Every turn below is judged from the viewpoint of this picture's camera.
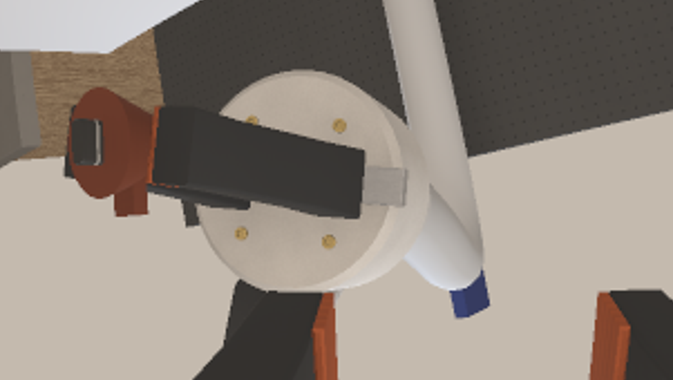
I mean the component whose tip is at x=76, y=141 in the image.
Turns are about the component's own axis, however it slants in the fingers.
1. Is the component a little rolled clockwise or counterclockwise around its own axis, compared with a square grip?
counterclockwise
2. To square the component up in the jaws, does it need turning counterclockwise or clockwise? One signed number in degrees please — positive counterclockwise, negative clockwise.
-7.2
